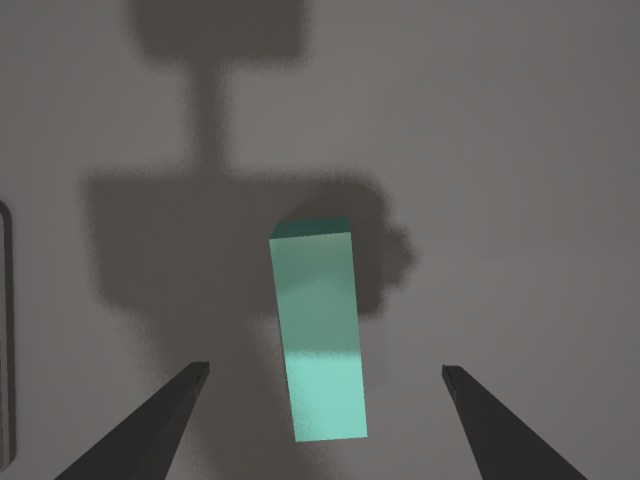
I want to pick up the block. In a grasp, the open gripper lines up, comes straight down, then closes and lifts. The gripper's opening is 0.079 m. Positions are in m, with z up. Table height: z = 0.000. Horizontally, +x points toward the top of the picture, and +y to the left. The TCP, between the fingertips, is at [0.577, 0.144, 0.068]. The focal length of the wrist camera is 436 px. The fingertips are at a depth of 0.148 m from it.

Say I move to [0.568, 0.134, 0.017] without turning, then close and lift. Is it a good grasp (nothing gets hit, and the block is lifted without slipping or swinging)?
Yes

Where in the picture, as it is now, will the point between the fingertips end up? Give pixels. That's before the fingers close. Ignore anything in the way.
[348, 325]
